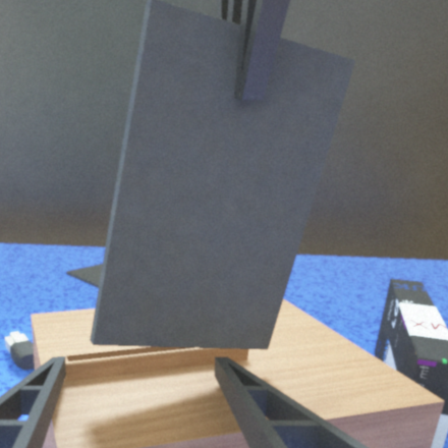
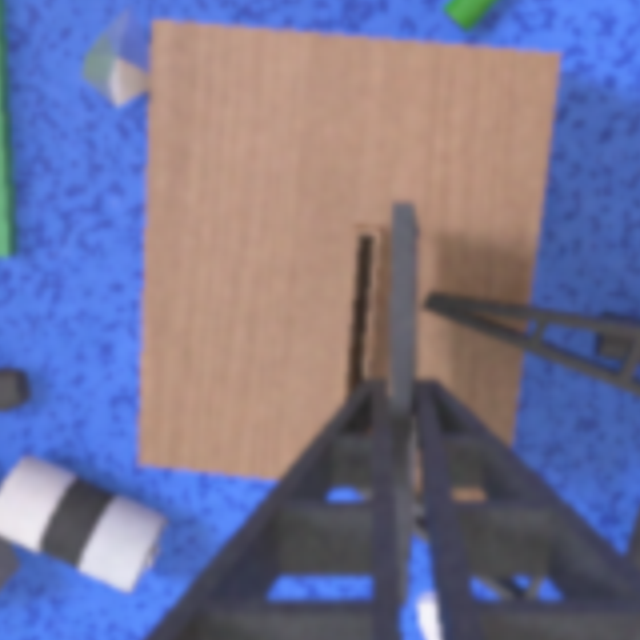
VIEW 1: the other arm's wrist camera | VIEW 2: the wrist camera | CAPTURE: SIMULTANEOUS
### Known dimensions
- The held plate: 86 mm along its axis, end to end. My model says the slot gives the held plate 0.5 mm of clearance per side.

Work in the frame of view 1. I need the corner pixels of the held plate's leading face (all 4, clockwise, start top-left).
(89, 340), (262, 345), (267, 349), (92, 345)
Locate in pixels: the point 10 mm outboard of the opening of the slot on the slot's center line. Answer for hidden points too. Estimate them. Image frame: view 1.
(158, 321)
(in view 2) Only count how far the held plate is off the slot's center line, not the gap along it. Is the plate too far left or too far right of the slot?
right
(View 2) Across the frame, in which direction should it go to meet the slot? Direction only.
left
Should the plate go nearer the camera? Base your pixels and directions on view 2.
No
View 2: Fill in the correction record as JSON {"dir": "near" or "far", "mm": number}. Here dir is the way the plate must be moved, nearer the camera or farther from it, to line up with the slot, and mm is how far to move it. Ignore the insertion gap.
{"dir": "far", "mm": 5.9}
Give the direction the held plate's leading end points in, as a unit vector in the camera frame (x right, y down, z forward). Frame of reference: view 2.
[0.06, -0.04, 1.00]
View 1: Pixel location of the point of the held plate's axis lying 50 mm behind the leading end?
(223, 179)
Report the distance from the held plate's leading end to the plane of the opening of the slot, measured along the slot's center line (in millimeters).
7.0 mm
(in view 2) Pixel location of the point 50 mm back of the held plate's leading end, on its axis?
(405, 377)
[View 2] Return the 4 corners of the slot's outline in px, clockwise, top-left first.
(358, 233), (375, 235), (355, 470), (339, 468)
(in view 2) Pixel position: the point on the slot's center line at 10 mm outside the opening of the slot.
(352, 366)
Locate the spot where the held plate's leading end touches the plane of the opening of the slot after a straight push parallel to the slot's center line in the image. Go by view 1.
(183, 365)
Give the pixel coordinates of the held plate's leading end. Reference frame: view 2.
(410, 352)
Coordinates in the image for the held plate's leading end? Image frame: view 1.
(184, 345)
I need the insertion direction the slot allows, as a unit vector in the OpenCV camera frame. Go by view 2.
[0.08, -0.21, 0.97]
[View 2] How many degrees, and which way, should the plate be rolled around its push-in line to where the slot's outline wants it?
4.8° clockwise.
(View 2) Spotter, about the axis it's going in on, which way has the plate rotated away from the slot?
Counterclockwise
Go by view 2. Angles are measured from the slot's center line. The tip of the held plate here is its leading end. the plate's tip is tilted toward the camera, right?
no
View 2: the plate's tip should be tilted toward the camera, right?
yes
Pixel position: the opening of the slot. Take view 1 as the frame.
(157, 349)
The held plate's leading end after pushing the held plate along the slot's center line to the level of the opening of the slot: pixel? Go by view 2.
(411, 344)
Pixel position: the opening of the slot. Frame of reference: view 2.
(356, 355)
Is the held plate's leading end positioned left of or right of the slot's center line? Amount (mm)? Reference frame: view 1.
Right, 8.4 mm
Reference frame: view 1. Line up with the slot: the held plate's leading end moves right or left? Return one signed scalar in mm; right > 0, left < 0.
-8.4
